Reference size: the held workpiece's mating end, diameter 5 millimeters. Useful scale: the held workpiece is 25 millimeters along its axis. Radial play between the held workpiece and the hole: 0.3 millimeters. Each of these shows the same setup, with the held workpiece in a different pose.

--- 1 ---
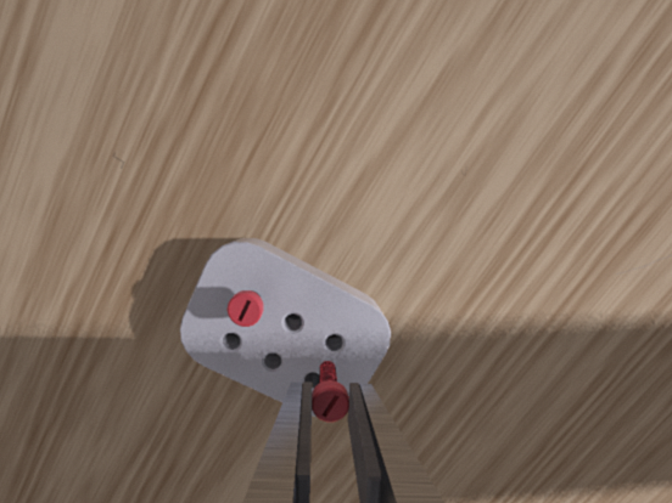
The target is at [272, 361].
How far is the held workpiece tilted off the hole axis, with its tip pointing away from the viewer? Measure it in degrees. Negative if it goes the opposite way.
0
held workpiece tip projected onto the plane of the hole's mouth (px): [327, 362]
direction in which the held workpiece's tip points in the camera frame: [0.00, -0.32, 0.95]

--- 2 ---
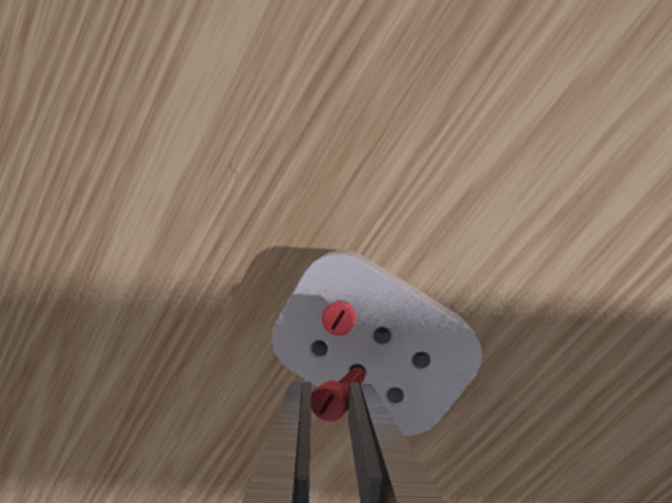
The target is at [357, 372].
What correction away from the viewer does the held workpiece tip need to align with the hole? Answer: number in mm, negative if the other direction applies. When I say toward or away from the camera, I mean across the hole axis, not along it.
2
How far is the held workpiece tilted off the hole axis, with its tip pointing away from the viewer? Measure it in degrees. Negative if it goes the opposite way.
0
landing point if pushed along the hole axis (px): [359, 368]
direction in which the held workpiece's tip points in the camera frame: [0.40, -0.23, 0.89]

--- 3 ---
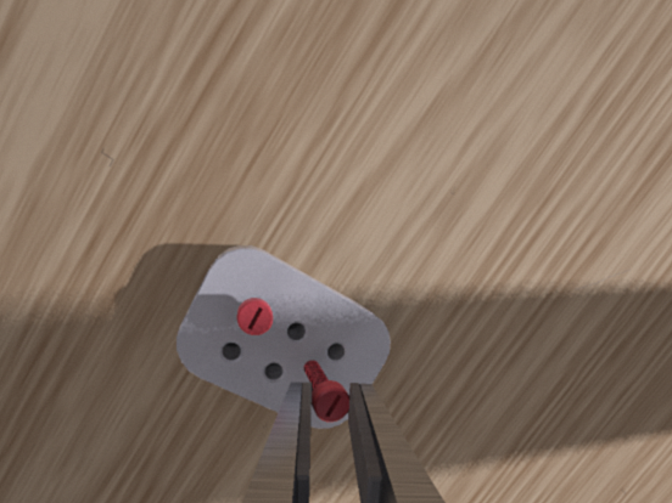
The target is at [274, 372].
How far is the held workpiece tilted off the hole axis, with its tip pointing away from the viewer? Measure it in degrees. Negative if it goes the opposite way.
-4
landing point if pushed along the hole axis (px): [310, 364]
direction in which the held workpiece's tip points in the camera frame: [-0.22, -0.33, 0.92]

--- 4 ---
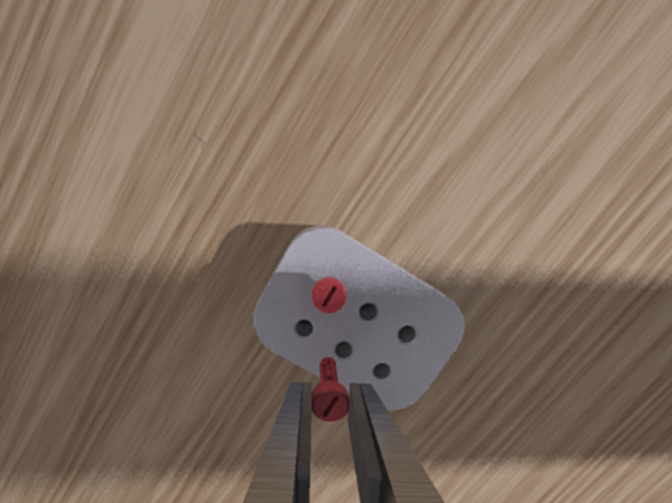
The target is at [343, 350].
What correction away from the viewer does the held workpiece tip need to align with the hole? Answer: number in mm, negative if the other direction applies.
-2
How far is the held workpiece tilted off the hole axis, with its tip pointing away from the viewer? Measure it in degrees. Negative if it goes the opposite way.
-3
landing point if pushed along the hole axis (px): [327, 358]
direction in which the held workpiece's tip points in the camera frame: [0.01, -0.38, 0.93]
